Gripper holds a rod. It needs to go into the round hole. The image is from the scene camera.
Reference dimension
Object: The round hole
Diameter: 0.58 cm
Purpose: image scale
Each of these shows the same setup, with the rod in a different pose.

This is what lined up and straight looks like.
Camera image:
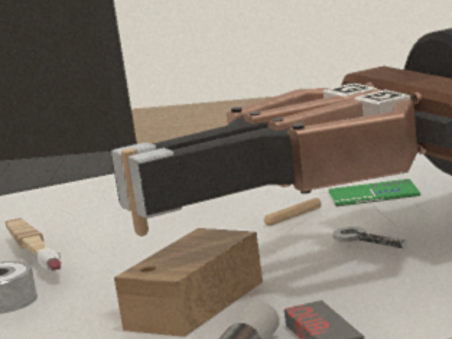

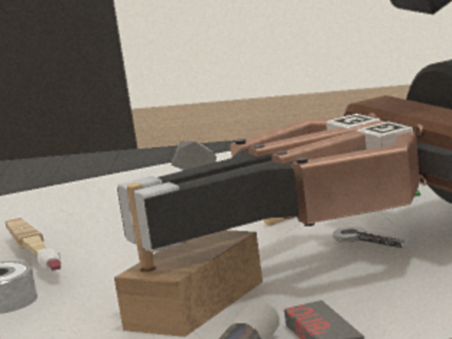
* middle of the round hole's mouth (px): (148, 269)

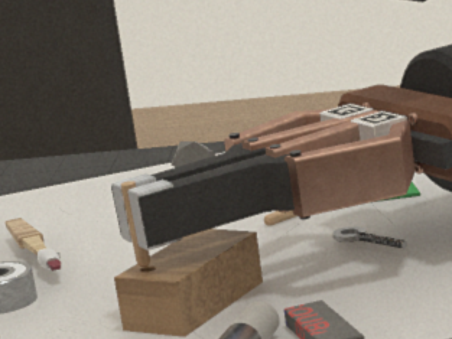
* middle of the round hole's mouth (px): (148, 269)

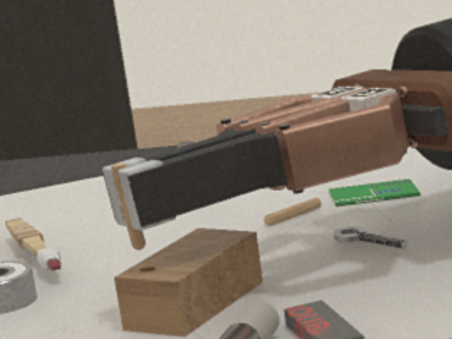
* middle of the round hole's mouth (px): (148, 269)
